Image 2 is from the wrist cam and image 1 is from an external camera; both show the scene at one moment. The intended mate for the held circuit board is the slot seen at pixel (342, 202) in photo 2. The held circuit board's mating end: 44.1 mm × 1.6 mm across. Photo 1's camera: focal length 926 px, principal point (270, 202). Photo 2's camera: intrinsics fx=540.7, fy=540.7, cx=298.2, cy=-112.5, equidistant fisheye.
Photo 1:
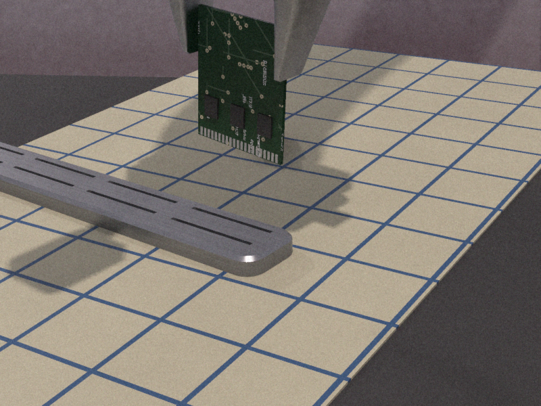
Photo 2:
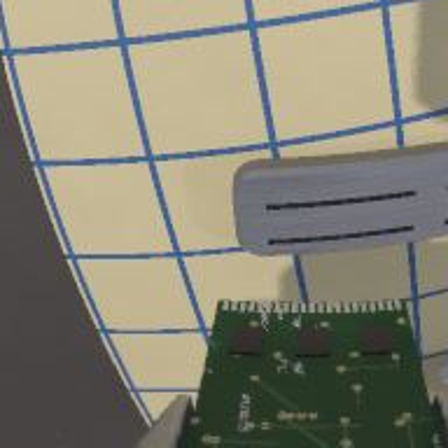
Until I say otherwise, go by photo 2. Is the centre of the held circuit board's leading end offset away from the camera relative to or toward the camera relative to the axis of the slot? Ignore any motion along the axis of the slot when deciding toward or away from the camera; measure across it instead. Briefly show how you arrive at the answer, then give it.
Photo 2: leading end at (311, 304), slot at (342, 202)
Photo 1: leading end at (239, 148), slot at (210, 230)
Let g be the gap along the axis, d the offset away from photo 2's camera, and s the offset to the right in photo 2
s ≈ -13.3 mm
In photo 2 it looks 23.7 mm out along the axis: 0.55 g + 0.83 d + 0.06 s = 23.7
In photo 1 it looks 31.9 mm out along the axis: 0.9 g + 0.35 d + 0.25 s = 31.9
Solving: g = 37.3 mm, d = 4.8 mm
So: away

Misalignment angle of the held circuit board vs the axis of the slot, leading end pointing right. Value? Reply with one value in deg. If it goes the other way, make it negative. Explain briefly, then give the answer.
Leading end at (311, 304)
30 mm back along its center line: (312, 397)
If it were straight, that would be at (325, 396)
The difference has a component of 12.8 px left
At about 5.2 px/mm, that's 12.8 / 5.2 = 2.5 mm
Its back end leans asin(2.5 / 30) = 5° that way, so its leading end points right
So: 5

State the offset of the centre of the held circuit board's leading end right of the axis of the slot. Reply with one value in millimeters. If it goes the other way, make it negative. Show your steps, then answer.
Leading end at (311, 304), slot at (342, 202)
Gap along the axis ≈ 37.1 mm
Pushed straight in, it lands at (300, 223)
Its miss has a component of 45.4 px left
Scale that way ≈ 3.42 px/mm
Offset = 45.4 / 3.42 = 13.3 mm
So: -13.3

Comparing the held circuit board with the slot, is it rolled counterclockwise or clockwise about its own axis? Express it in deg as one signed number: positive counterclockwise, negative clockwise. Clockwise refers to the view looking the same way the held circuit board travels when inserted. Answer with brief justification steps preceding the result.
Across its leading end, its midline runs from (219, 301) to (403, 300)
Matched to the slot, that would run from (220, 303) to (403, 298)
So it's rolled about 2° clockwise
So: -2

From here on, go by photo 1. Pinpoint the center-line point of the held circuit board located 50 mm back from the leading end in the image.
(241, 26)

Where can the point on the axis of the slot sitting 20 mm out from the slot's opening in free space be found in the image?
(207, 186)

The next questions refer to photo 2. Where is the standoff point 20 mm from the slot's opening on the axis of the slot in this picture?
(353, 240)

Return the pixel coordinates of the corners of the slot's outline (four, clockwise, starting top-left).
(265, 204), (416, 190), (415, 195), (266, 210)

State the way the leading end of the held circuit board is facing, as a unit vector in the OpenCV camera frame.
[0.01, 0.01, 1.00]

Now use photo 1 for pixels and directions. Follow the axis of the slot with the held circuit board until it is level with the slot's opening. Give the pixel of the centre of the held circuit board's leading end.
(243, 232)

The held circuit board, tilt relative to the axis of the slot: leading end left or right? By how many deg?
left, 4 degrees
